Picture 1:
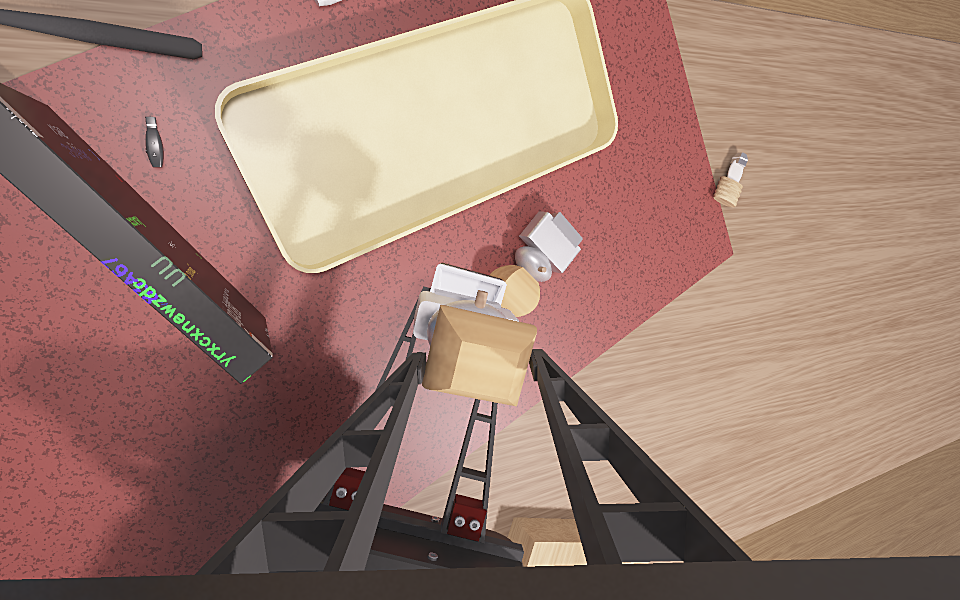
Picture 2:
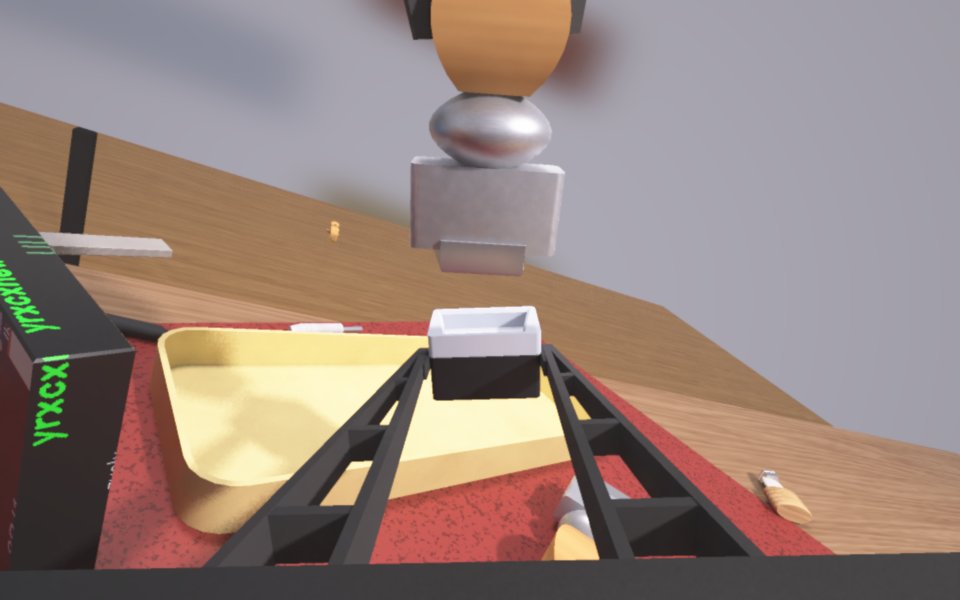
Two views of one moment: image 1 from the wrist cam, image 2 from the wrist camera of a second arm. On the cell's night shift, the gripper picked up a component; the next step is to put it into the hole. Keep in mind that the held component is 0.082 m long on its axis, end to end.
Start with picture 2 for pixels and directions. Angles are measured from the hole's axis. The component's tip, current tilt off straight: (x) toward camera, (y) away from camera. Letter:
y

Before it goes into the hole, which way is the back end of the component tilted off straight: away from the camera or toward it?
The back end is tilted 3° toward the camera.

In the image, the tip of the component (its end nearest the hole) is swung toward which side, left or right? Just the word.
left

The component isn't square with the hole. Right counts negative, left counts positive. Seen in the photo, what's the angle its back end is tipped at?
-6°

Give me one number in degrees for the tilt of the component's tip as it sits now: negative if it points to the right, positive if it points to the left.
+6°

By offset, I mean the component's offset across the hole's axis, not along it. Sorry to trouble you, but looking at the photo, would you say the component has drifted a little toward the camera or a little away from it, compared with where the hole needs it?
toward

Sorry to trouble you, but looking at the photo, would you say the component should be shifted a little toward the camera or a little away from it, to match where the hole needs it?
away

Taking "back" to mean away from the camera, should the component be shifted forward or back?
back

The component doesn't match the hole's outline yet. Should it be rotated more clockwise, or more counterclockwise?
It should be rotated more clockwise.
